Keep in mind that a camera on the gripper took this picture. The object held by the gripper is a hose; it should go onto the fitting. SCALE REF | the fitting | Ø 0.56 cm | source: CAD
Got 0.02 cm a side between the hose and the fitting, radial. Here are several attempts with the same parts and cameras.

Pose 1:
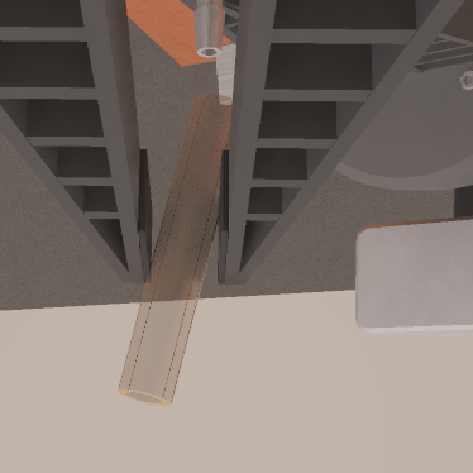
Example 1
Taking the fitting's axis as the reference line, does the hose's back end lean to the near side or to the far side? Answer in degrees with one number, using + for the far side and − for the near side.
-9
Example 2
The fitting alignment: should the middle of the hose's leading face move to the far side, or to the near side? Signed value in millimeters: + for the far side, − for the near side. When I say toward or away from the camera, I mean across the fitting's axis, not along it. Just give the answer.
2.8
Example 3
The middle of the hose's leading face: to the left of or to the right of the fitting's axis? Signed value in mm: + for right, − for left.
1.9
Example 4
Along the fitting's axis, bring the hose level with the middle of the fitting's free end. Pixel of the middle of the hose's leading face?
(220, 45)

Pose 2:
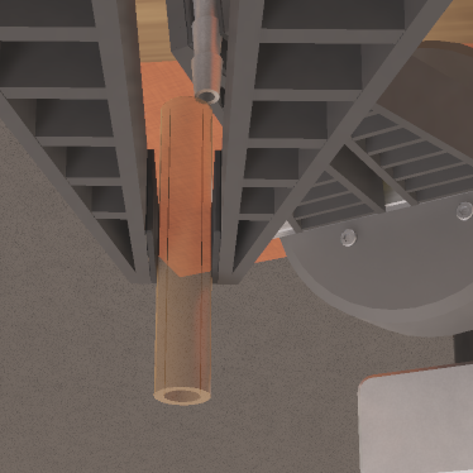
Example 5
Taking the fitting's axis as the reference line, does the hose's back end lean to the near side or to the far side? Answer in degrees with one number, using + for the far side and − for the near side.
0
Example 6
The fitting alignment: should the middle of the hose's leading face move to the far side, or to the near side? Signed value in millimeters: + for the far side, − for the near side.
-3.9
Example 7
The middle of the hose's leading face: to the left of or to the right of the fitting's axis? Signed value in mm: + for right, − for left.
-3.5
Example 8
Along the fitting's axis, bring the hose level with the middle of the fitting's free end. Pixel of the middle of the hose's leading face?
(186, 110)

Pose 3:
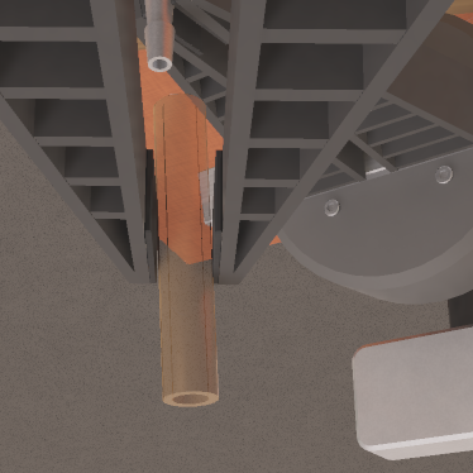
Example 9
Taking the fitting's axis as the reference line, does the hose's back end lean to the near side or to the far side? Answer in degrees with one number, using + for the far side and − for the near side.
3
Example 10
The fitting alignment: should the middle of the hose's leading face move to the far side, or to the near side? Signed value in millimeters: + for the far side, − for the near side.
1.0
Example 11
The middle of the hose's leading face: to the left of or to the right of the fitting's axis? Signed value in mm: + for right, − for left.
3.4
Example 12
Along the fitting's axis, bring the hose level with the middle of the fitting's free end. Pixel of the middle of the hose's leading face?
(178, 60)

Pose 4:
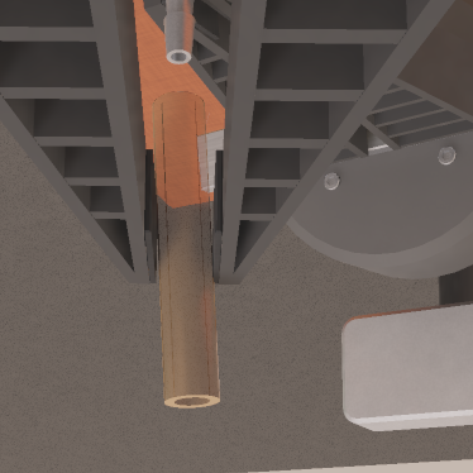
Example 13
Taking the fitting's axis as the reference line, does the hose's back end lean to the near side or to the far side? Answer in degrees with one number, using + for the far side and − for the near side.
1
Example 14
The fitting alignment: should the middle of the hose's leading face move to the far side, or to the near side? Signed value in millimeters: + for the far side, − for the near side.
-1.4
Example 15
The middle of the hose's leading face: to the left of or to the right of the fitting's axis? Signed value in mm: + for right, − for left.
0.0
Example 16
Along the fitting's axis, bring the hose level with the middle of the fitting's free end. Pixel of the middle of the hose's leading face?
(179, 61)

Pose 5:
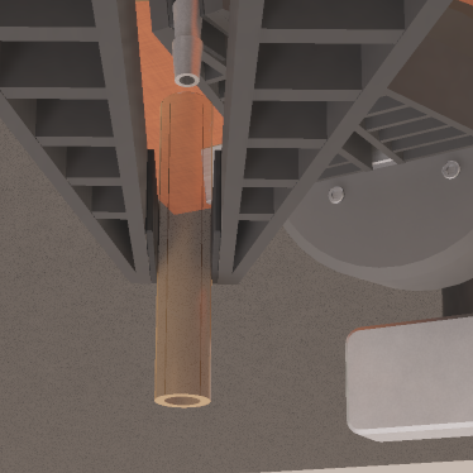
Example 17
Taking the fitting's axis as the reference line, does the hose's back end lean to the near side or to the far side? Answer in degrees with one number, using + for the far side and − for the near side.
0
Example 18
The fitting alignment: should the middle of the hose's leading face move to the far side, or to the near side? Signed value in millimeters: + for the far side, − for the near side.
0.0
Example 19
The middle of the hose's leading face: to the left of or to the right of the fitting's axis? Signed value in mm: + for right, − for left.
0.0
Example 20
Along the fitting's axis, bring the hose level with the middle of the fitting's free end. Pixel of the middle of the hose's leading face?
(187, 80)
